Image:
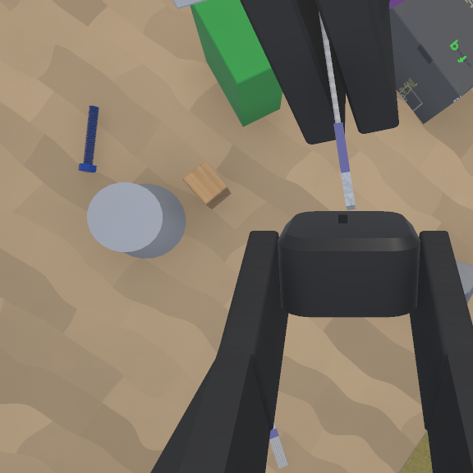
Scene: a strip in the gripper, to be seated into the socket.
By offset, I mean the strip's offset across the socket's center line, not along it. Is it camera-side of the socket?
Yes.
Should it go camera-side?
No.
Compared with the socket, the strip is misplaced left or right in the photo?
Right
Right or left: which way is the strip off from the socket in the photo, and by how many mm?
Right, 1 mm
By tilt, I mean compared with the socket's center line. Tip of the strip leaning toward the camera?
Yes
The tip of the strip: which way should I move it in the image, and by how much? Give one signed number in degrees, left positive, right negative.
8°
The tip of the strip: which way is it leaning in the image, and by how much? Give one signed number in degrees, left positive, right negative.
-8°
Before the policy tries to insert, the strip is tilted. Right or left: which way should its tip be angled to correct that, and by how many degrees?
Left, 8 degrees
